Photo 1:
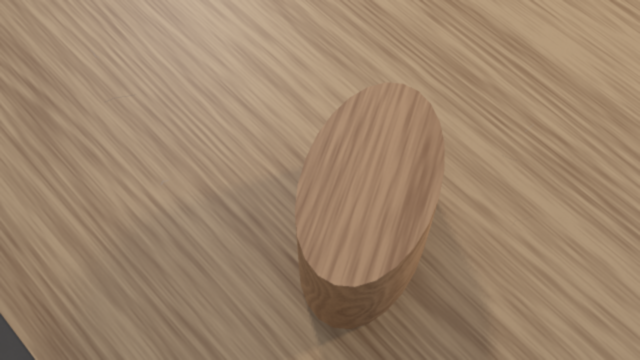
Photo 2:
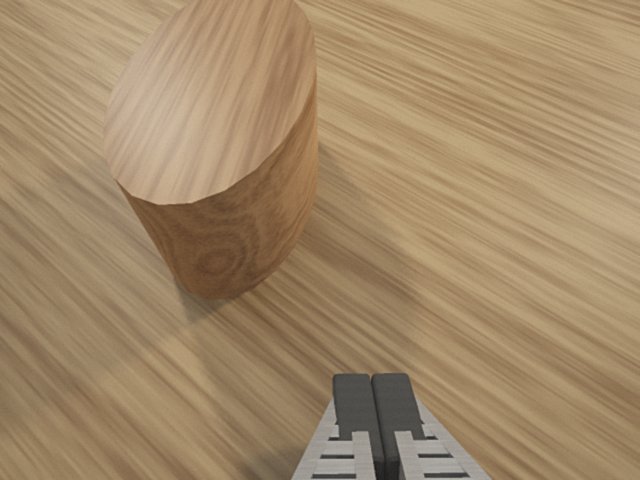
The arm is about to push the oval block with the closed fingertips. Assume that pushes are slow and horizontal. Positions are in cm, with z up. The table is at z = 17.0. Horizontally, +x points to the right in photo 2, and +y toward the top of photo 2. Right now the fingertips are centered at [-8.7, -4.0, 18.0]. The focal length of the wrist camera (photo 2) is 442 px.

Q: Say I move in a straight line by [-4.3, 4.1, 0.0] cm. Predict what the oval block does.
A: It slides, and turns clockwise by about 25° (seen from above).
